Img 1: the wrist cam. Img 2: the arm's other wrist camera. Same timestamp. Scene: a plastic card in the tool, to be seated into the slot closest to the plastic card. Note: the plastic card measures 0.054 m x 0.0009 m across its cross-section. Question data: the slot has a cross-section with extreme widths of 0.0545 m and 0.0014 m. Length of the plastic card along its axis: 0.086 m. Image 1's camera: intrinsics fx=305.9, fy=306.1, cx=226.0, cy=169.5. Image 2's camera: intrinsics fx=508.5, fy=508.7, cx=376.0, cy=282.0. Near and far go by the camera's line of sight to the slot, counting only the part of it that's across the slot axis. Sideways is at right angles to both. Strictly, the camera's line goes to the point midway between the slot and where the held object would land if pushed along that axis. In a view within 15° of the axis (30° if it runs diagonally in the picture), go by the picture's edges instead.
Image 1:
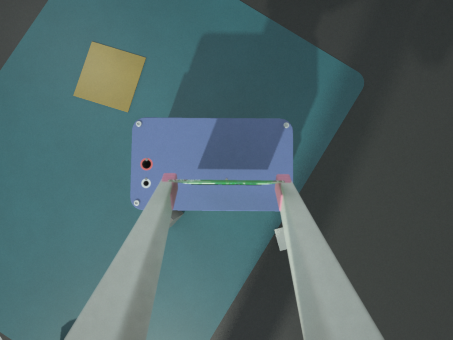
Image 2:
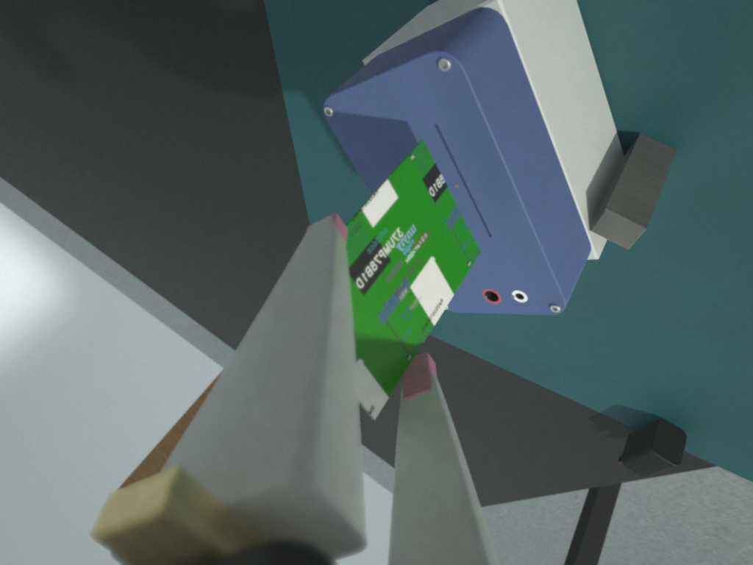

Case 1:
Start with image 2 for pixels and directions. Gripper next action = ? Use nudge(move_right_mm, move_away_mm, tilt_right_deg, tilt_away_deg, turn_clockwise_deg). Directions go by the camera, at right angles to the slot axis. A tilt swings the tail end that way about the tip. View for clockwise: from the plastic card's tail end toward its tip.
nudge(0.1, -0.1, 0, 0, 0)

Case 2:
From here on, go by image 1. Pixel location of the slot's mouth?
[226, 184]

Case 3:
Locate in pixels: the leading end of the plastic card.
[226, 183]

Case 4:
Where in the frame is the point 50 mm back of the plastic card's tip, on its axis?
[226, 182]

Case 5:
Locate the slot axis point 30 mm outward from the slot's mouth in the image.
[226, 183]

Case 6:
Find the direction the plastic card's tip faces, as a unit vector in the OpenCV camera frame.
[0.00, 0.06, 1.00]

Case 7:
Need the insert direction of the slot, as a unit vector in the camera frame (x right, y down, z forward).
[0.00, 0.06, 1.00]

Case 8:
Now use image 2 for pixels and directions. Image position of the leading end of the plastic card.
[453, 198]

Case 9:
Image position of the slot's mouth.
[464, 184]

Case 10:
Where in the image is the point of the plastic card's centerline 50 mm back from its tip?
[389, 285]

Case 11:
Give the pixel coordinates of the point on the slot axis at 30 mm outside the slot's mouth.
[430, 230]

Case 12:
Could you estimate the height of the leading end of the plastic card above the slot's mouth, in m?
0.0101 m

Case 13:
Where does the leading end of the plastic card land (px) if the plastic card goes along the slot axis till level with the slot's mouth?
[464, 184]

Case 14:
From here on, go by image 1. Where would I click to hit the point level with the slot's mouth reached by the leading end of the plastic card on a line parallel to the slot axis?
[226, 183]
